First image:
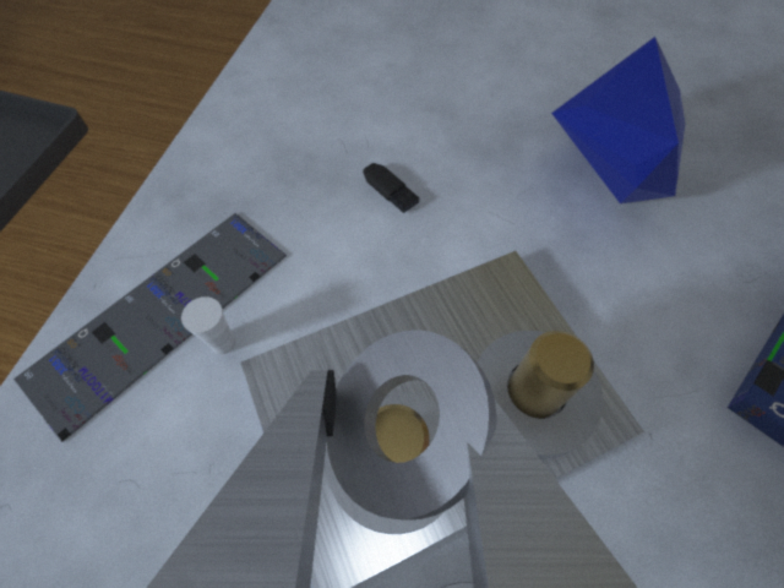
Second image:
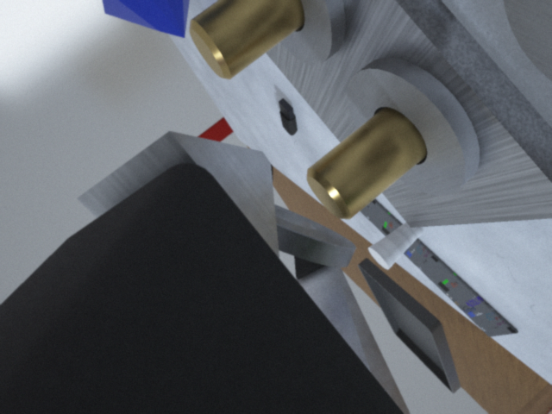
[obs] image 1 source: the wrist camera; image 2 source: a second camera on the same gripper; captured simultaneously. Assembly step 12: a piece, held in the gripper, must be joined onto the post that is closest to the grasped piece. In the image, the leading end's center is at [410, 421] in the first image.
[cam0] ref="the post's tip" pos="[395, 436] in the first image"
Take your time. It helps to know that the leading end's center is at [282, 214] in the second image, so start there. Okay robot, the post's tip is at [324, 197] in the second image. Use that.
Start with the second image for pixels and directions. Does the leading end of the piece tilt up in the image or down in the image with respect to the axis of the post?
Up
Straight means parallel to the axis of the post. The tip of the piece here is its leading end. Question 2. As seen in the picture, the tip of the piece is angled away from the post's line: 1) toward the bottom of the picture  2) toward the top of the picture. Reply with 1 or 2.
2
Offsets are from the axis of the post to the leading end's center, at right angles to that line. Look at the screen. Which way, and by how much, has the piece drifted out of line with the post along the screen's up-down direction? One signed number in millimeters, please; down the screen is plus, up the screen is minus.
-4.7 mm
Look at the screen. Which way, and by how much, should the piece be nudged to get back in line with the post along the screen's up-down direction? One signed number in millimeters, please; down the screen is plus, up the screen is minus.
+4.7 mm
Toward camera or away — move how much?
1.1 mm away from the camera.
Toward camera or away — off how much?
1.1 mm toward the camera.
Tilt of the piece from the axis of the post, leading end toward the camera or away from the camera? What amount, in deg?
Toward, 13 degrees
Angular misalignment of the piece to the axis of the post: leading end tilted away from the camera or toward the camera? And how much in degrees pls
Toward, 13 degrees
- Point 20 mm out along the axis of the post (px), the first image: [395, 421]
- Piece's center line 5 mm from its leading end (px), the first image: [402, 418]
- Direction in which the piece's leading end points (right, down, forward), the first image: [0.51, 0.40, 0.76]
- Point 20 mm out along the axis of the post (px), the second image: [280, 233]
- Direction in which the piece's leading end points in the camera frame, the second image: [0.38, -0.92, -0.09]
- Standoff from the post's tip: 15.3 mm
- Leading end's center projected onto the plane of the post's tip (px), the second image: [316, 186]
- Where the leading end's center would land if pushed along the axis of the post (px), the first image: [409, 433]
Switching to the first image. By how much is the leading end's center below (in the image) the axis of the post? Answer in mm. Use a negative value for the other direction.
-1.0
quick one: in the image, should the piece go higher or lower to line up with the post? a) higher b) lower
b
